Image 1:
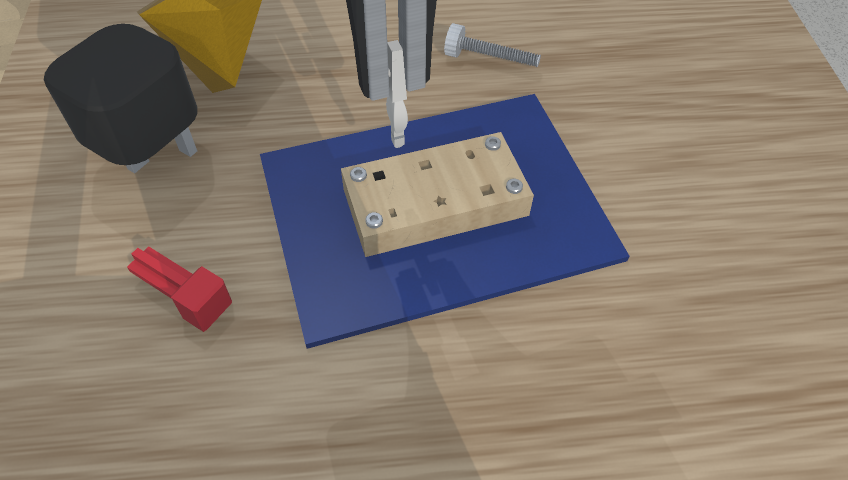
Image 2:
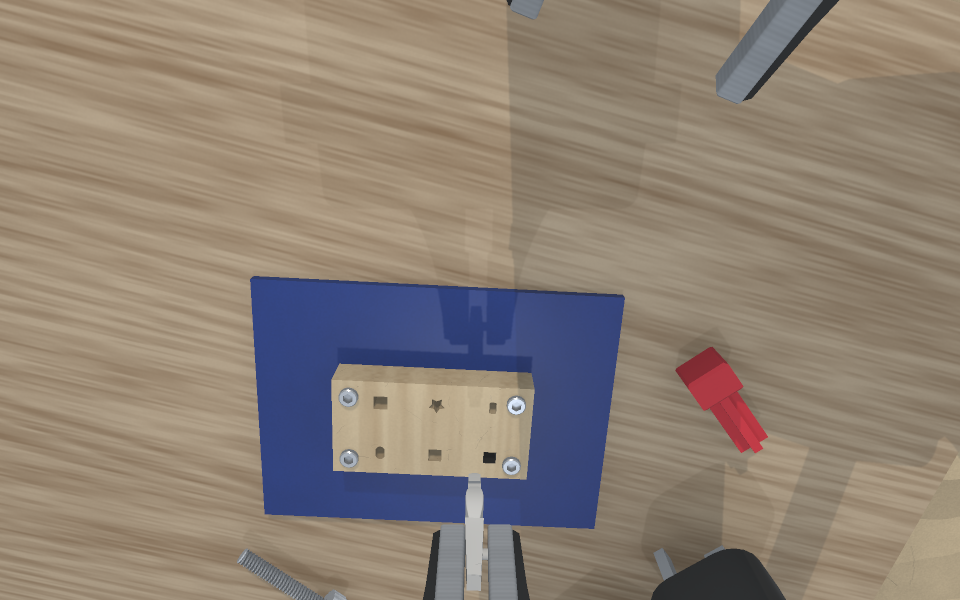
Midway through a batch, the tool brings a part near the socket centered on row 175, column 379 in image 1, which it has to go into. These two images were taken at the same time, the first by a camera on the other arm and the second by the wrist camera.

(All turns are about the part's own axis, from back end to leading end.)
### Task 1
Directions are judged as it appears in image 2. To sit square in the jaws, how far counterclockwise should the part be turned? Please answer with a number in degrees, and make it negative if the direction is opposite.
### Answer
+1
